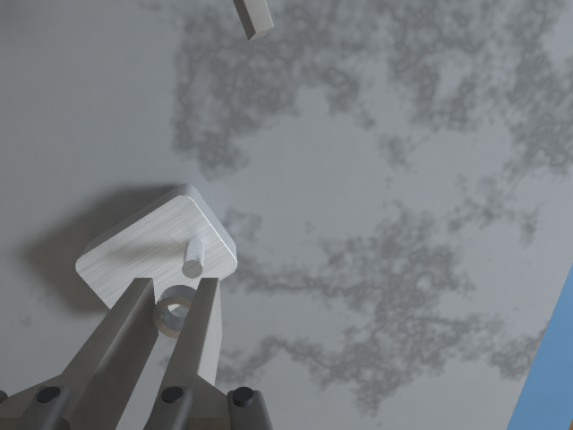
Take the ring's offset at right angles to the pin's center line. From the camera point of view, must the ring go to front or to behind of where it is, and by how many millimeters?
To behind, 7.1 mm
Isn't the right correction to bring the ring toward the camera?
No
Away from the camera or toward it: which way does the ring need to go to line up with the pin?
away
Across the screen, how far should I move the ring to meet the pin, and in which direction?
2.0 mm to the right
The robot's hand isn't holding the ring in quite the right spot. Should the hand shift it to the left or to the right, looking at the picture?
It should shift it to the right.
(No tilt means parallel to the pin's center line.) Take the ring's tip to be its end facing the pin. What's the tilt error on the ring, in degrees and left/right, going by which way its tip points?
8° right
